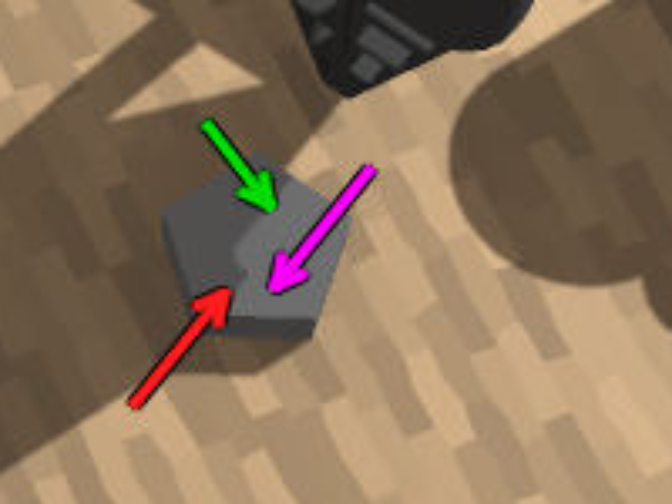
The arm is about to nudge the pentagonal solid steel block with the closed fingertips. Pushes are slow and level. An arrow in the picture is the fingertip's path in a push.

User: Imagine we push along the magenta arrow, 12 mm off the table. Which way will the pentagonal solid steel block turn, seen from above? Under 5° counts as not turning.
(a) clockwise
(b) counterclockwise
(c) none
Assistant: a
